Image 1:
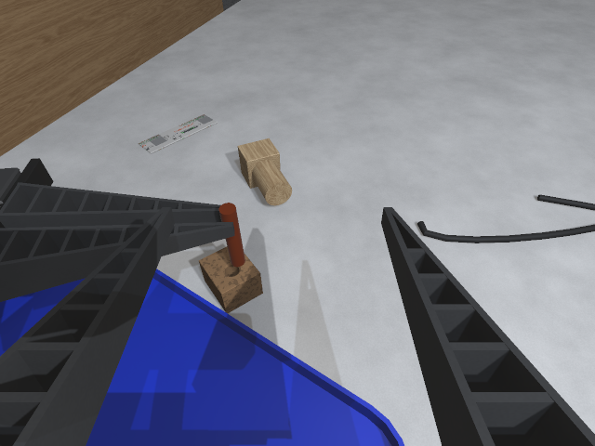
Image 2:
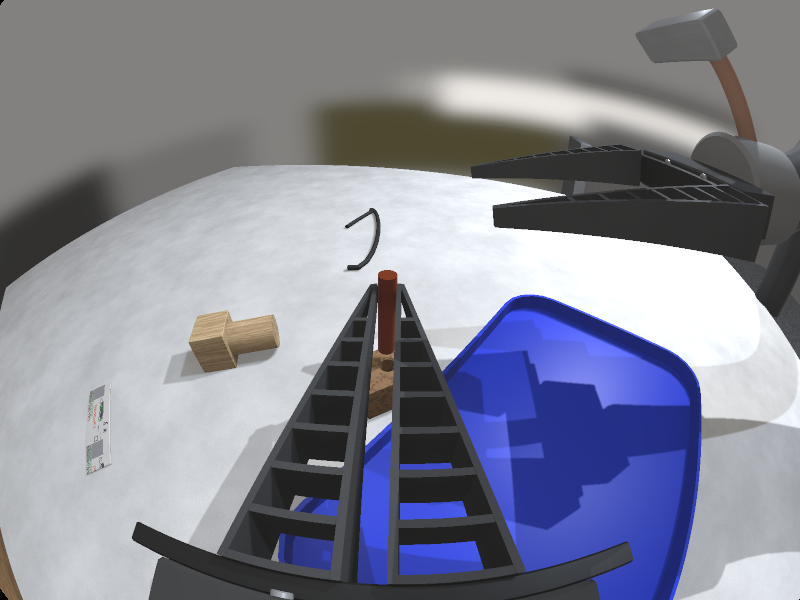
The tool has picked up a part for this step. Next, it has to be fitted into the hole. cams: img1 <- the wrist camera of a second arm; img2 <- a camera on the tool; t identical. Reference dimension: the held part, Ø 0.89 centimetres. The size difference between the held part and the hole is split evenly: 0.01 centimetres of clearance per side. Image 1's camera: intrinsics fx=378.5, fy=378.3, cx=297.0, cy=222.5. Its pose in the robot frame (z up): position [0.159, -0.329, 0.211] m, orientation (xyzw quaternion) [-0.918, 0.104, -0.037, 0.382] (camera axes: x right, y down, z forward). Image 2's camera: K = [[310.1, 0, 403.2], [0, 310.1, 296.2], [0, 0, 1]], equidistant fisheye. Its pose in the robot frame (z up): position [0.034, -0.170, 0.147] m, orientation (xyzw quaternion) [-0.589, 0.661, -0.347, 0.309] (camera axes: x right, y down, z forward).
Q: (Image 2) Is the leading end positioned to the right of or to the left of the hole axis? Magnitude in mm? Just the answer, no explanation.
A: Left, 0.3 mm

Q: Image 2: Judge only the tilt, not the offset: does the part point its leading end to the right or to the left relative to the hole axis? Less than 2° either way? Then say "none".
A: Left

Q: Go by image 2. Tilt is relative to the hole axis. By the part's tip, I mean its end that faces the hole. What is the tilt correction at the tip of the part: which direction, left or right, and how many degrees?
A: Right, 2.7°

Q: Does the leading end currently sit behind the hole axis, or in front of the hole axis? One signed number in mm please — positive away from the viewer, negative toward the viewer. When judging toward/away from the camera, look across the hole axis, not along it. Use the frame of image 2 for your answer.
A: 4.8

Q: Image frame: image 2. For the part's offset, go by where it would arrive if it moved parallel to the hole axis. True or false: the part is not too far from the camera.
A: False

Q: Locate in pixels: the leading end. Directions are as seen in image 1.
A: [238, 261]

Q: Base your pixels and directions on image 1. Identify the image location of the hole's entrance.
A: [231, 269]

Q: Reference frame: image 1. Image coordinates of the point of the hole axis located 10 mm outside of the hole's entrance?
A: [229, 259]

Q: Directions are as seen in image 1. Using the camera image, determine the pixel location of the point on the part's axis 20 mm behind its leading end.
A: [233, 240]

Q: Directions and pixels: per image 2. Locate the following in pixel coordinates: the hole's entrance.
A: [387, 364]

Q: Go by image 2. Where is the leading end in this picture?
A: [386, 348]

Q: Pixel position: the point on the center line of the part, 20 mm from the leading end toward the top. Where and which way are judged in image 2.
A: [386, 320]

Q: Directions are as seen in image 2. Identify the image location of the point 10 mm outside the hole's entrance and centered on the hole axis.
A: [386, 351]

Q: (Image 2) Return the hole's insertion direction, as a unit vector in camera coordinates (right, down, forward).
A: [0.00, 0.82, 0.57]

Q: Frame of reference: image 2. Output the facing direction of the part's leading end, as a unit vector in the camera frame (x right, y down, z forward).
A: [-0.05, 0.82, 0.57]

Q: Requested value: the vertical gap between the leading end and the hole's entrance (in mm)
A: 7.2 mm

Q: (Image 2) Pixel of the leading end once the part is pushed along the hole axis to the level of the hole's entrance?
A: [386, 358]

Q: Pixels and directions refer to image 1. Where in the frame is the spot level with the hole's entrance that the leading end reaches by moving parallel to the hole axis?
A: [239, 268]
